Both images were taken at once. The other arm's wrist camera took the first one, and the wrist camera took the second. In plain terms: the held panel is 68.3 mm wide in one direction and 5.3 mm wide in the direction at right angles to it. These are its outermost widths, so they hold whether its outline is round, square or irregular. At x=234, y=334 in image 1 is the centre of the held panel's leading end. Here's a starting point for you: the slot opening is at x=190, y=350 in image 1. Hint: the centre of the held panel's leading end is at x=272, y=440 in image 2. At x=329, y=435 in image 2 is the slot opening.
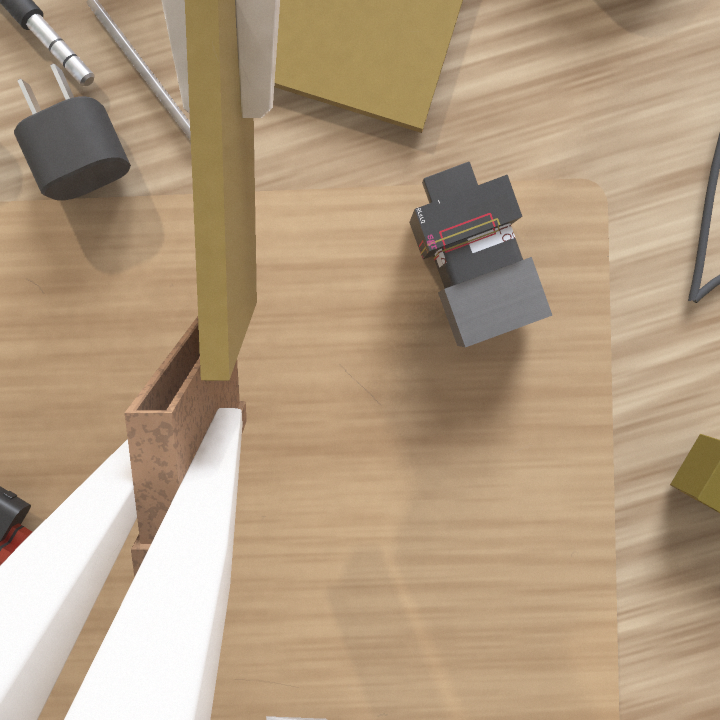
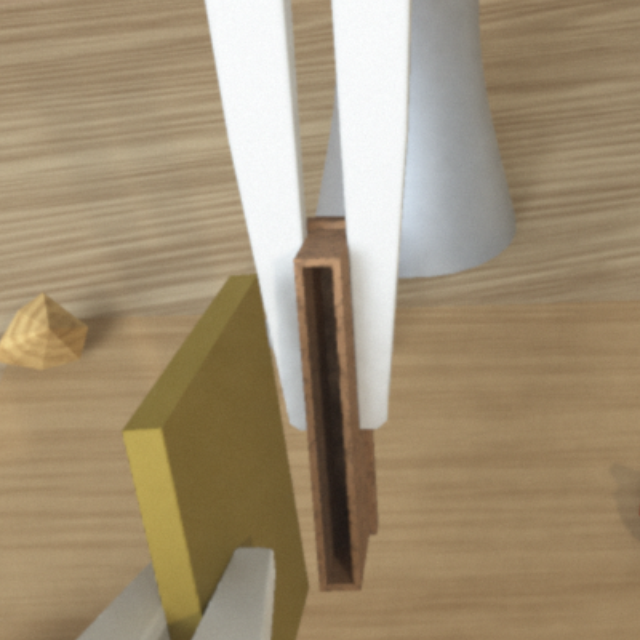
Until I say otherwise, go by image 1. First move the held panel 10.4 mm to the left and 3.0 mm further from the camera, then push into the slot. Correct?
Not yet. Swing the held panel's back end 3° nearer to the camera, pivoting on its leading end. Turn it 3° clockwise, as seen from its back end. Then make that move, and slide it straight in.

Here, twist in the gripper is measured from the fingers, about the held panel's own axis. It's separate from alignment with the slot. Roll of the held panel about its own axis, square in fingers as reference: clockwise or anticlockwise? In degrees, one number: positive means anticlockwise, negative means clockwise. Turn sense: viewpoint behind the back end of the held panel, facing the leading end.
3
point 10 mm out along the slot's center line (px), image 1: x=187, y=309
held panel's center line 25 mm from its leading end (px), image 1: x=231, y=225
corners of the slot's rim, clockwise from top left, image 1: x=207, y=310, x=227, y=310, x=165, y=409, x=135, y=409
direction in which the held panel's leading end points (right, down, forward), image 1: [-0.03, 0.96, 0.29]
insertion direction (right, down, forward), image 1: [0.00, 0.94, 0.34]
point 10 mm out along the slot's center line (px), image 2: x=323, y=454
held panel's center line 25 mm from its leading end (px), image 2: x=249, y=500
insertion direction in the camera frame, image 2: [0.00, -0.38, 0.93]
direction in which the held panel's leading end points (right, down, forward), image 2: [0.02, -0.43, 0.90]
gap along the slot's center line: 4.3 mm
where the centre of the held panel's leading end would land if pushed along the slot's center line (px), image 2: x=275, y=433
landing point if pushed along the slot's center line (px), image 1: x=235, y=351
